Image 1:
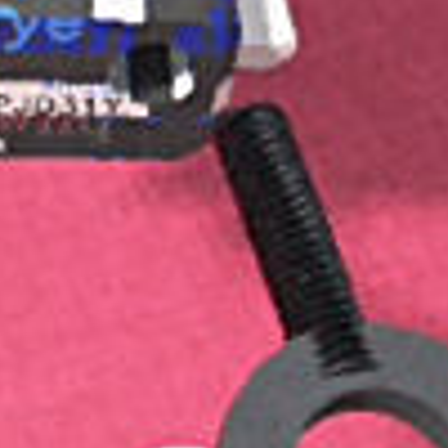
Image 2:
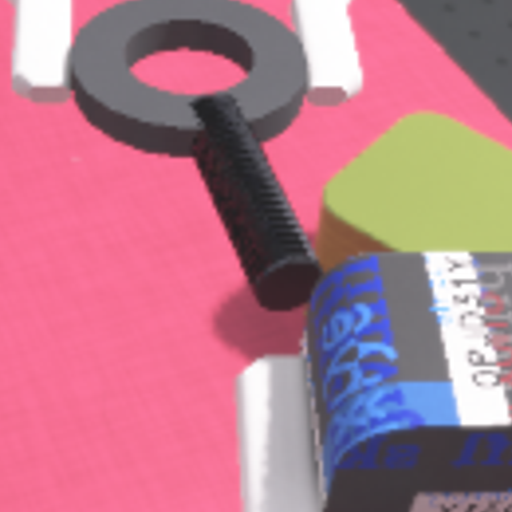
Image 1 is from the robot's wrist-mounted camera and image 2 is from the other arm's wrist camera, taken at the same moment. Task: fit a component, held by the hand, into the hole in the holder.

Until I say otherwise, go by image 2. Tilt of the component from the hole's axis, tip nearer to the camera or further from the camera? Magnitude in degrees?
Nearer, 1°
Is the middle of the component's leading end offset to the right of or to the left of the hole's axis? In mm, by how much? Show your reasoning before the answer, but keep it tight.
Tip at (290, 286), hole at (388, 302)
Gap along the axis ≈ 4.1 mm
Pushed straight in, it lands at (294, 317)
Its miss has a component of 95.6 px to the left
Scale that way ≈ 9.75 px/mm
Offset = 95.6 / 9.75 = 9.8 mm
So: Left, 9.8 mm
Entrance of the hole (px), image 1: (151, 74)
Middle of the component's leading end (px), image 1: (247, 122)
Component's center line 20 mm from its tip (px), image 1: (311, 293)
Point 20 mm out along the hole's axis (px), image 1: (168, 235)
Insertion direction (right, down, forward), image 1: [0.02, -0.83, 0.56]
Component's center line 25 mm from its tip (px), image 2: (222, 141)
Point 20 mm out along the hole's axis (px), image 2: (361, 166)
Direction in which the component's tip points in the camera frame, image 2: [0.21, 0.66, -0.72]
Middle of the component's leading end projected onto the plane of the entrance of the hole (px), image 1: (242, 92)
